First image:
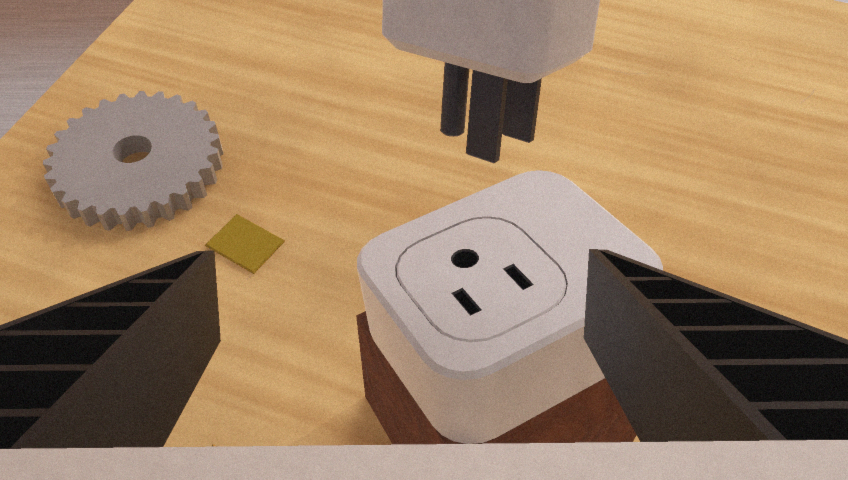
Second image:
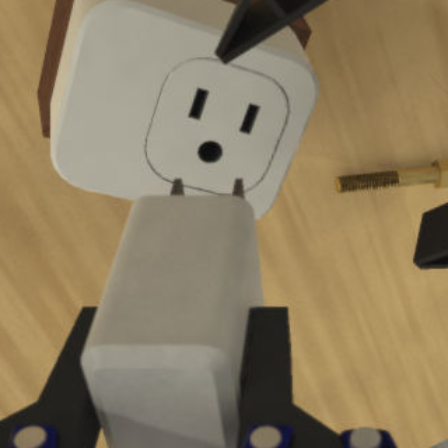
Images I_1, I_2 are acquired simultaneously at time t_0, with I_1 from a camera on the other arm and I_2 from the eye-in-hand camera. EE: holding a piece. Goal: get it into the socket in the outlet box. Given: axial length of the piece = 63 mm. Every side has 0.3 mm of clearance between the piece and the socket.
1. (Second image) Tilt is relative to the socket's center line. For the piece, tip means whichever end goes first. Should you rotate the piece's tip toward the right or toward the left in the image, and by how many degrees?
Toward the left, 15°

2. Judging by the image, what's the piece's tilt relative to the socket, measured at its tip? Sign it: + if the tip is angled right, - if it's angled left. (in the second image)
15°

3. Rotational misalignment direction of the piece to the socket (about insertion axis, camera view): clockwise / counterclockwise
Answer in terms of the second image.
counterclockwise

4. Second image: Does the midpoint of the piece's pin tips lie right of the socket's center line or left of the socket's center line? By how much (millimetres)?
Left, 5.7 mm

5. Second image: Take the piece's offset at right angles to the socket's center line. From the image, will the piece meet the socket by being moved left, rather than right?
No

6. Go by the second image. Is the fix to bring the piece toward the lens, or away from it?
Toward the lens, 1.8 mm.

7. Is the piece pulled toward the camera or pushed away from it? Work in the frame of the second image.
pushed
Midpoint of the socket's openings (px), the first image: (479, 274)
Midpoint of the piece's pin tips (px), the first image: (477, 141)
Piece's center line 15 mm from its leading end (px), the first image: (484, 64)
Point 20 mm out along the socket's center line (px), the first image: (475, 201)
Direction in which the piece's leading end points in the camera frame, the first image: [-0.05, 0.86, 0.51]
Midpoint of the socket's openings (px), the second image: (217, 130)
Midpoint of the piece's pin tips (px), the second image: (213, 210)
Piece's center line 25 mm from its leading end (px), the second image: (197, 283)
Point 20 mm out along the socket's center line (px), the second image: (230, 173)
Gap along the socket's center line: 30.1 mm
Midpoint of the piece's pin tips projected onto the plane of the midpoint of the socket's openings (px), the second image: (196, 143)
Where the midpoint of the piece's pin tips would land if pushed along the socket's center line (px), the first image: (483, 254)

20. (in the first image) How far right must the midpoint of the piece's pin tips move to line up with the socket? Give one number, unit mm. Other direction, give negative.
-1.1

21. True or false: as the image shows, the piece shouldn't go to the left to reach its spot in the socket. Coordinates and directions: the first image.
False
